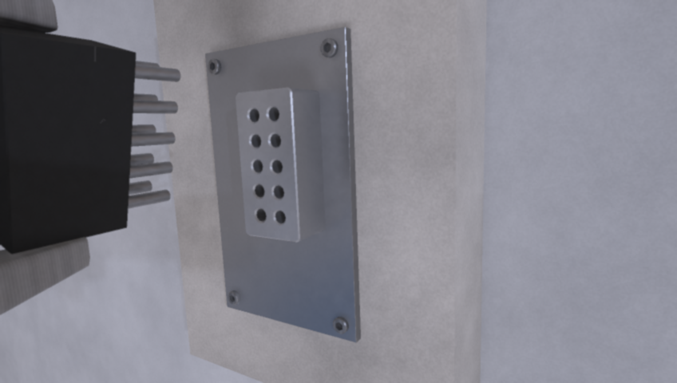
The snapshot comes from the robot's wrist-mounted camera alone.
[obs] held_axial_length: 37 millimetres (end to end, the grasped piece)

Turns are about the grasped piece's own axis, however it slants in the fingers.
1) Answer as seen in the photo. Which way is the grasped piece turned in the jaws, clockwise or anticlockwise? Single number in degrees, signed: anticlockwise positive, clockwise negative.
-16
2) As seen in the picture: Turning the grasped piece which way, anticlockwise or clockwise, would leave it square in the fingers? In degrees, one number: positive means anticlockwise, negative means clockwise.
16
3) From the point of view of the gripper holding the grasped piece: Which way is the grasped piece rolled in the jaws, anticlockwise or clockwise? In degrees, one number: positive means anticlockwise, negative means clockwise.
-16
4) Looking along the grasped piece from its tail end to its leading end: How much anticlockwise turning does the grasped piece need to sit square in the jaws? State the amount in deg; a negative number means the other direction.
16
